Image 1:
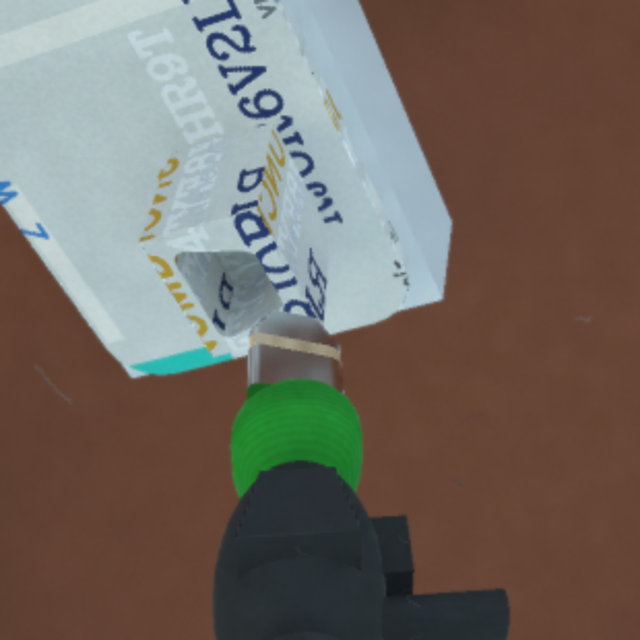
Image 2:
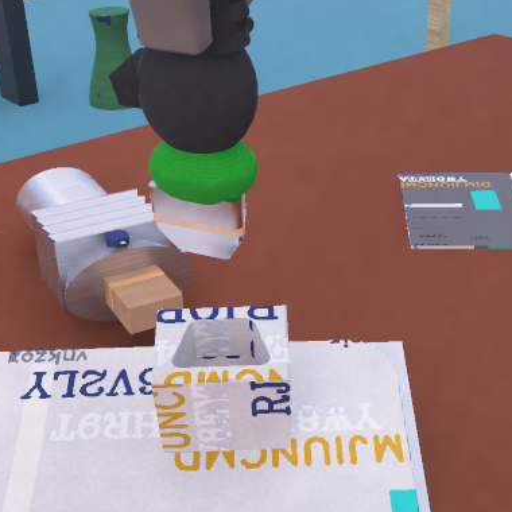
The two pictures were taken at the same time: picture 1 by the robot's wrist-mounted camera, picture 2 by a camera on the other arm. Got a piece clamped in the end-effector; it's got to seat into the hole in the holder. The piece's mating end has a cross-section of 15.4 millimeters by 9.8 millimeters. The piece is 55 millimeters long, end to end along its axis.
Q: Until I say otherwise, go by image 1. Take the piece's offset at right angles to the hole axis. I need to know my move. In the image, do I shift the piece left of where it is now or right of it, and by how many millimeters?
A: Left of it, 8.5 mm

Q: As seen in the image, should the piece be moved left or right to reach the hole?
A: Left

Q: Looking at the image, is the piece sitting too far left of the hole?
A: No

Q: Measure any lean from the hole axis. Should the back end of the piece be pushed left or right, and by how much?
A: Left, 5.5°

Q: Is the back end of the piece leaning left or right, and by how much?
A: Right, 5.5°

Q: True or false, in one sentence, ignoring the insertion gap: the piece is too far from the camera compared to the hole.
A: False, it is not too far from the camera.

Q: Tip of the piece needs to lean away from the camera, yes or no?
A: No

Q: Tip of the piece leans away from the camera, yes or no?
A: Yes

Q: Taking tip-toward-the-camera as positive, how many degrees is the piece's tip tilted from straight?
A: -3.0 degrees

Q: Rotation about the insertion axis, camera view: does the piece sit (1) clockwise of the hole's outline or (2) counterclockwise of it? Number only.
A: 1

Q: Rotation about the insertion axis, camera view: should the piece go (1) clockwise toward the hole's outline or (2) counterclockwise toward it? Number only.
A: 2

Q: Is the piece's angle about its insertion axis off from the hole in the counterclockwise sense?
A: No.
